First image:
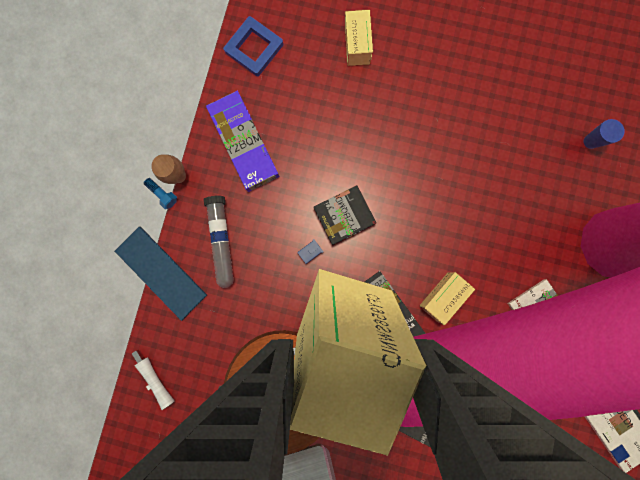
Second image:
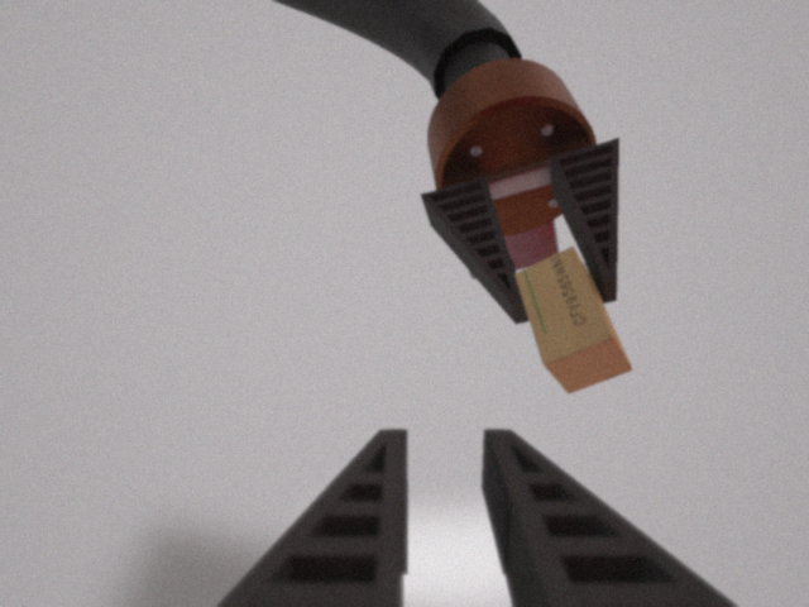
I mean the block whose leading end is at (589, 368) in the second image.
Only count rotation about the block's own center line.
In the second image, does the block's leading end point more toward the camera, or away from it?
Toward

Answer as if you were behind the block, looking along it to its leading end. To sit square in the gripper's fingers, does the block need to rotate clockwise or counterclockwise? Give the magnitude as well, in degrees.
18° counterclockwise
